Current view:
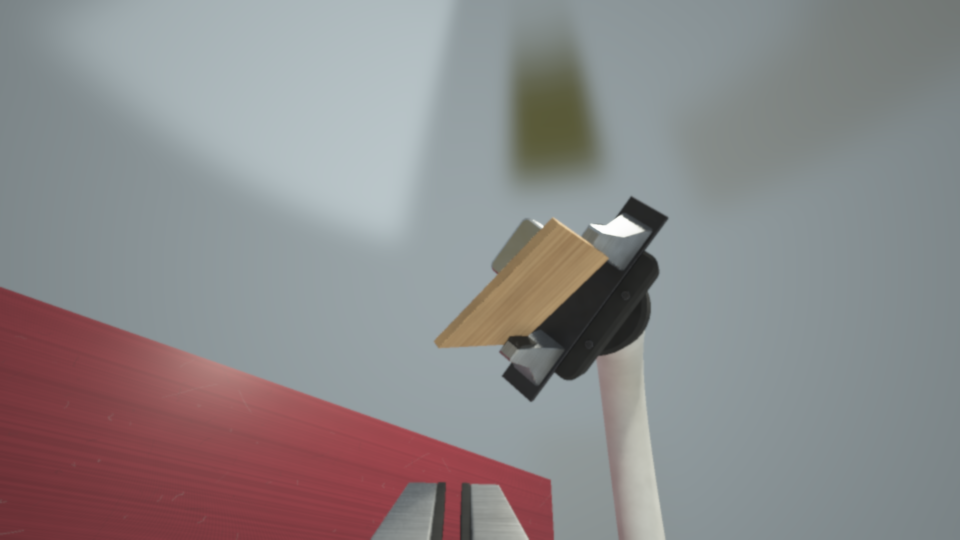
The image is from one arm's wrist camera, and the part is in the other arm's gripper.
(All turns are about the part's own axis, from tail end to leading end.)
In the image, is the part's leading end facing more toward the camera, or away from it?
Toward

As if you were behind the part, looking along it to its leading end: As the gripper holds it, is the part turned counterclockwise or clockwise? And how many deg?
11° counterclockwise
